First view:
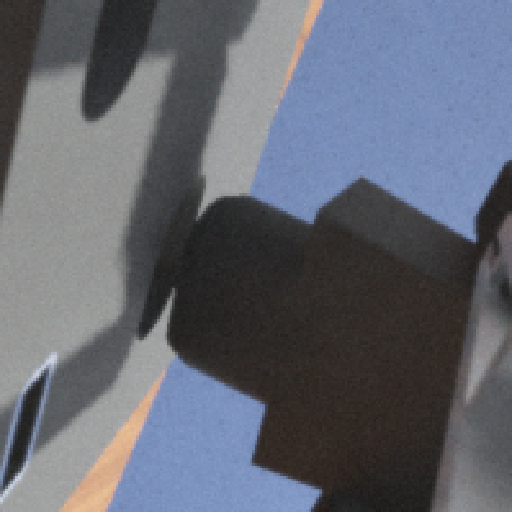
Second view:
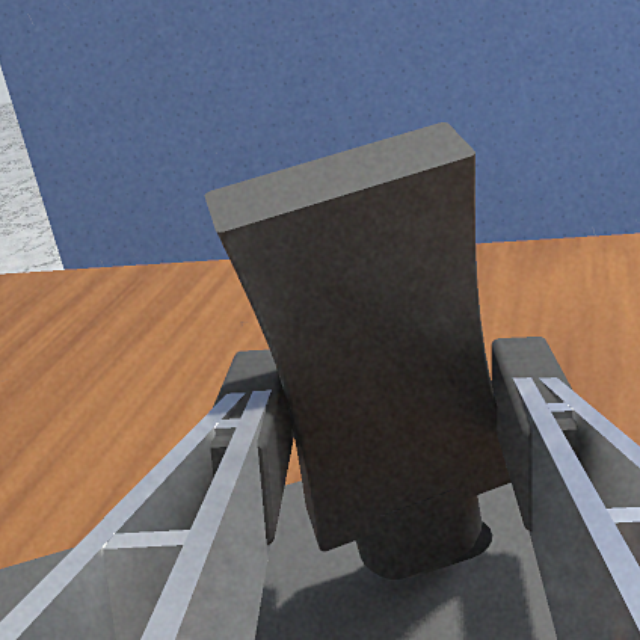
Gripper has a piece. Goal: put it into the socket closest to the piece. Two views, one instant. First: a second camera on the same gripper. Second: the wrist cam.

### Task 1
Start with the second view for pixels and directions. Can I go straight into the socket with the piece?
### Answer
No. Swing the piece's back end 2.2° to the right and 11.1° further from the camera, pivoting on its leading end. Move the piece 2 mm to the right and 4 mm further from the camera. Then push it straight in.

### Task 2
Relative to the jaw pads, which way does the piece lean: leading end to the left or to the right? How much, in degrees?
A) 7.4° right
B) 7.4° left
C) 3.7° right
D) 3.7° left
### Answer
A

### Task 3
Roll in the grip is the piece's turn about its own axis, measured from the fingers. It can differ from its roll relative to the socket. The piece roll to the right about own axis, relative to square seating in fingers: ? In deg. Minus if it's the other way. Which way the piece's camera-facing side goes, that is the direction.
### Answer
16.0
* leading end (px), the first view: (199, 272)
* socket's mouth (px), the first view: (171, 258)
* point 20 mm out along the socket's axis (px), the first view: (343, 332)
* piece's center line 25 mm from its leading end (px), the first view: (413, 375)
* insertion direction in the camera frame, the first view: [-0.92, -0.39, 0.01]
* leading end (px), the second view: (422, 544)
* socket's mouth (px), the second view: (432, 546)
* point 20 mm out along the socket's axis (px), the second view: (416, 445)
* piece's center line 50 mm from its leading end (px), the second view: (366, 294)
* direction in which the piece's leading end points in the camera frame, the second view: [0.16, 0.81, 0.56]
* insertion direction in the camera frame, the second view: [0.14, 0.91, 0.39]
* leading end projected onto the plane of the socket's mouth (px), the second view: (426, 565)
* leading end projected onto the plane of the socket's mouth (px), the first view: (162, 257)

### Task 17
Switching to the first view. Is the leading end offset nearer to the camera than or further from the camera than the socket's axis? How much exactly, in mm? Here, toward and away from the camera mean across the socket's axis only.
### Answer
nearer, 5 mm
